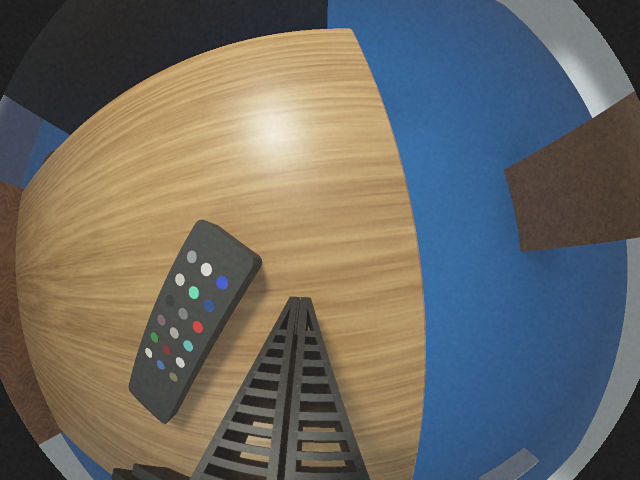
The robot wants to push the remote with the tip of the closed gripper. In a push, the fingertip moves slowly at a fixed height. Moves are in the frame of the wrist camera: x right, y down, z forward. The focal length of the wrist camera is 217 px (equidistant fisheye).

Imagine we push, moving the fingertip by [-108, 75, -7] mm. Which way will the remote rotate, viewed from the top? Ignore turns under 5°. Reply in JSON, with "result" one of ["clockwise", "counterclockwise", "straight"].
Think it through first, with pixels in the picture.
The push goes from [300, 305] to [160, 388].
In the picture, it goes mostly left.
The center of mass is at [176, 341].
The push's line passes below the center of mass.
Pushing left, below the center of mass, turns it clockwise.
Answer: {"result": "clockwise"}

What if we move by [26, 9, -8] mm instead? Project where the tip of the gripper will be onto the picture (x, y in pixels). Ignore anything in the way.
[351, 325]

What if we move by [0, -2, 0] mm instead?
[300, 302]
